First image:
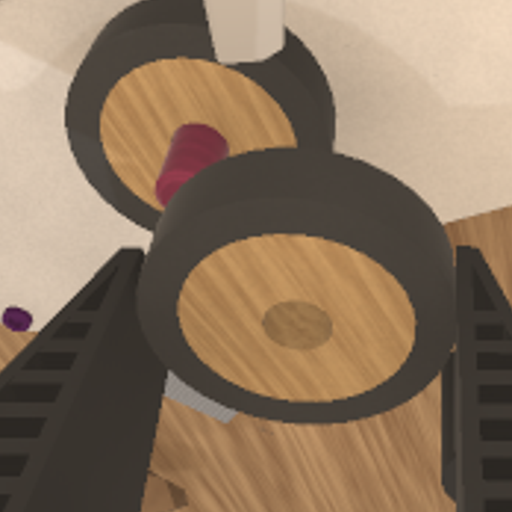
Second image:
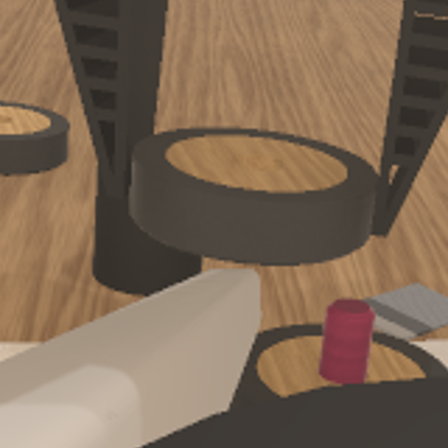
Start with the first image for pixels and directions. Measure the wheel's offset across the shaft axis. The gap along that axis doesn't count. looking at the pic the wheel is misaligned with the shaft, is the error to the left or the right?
to the right

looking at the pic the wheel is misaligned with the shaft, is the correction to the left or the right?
to the left
